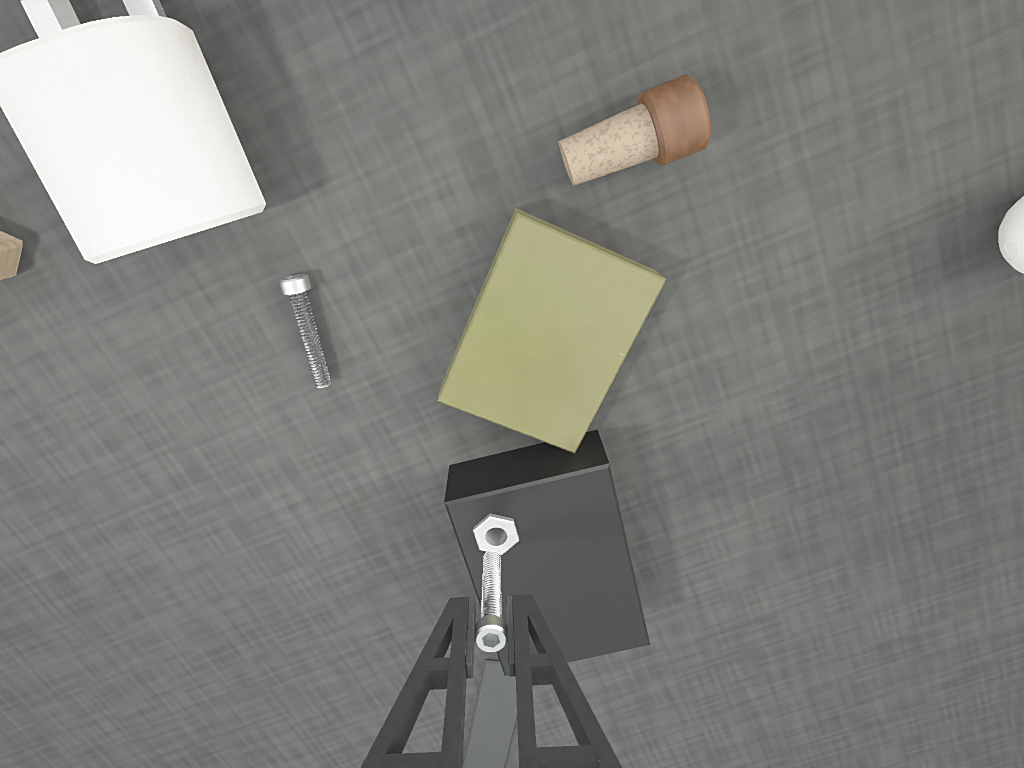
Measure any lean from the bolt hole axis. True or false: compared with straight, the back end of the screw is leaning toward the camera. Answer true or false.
true
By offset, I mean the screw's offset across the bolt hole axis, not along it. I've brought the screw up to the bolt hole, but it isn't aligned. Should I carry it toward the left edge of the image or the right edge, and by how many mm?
The right edge, 1.1 mm
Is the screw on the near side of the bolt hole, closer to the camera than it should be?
No
